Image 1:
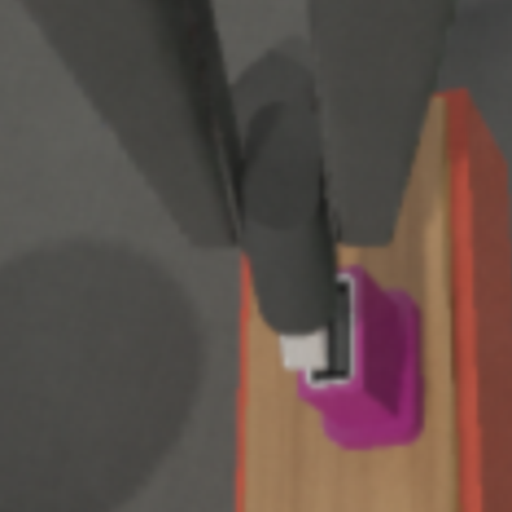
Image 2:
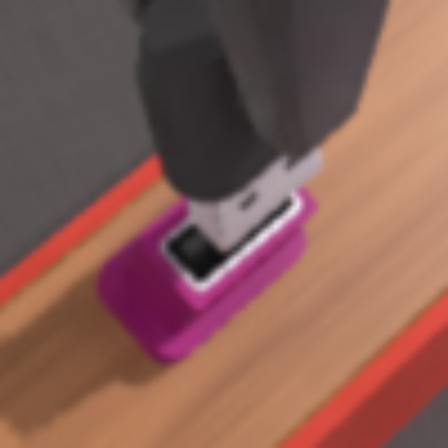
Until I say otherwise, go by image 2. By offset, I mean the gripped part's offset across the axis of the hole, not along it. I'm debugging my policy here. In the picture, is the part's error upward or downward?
Upward
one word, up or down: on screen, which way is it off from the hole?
up
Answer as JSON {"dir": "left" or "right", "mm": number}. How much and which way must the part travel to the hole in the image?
{"dir": "left", "mm": 0.9}
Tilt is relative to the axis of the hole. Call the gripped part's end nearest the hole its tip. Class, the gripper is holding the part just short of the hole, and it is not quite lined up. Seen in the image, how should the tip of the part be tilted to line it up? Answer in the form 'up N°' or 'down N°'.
up 9°
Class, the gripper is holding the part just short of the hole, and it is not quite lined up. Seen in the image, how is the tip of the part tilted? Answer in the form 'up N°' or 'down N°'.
down 9°
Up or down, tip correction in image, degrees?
Up 9°
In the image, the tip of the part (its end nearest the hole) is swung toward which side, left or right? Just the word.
right
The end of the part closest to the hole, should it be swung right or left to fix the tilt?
It should be swung left.
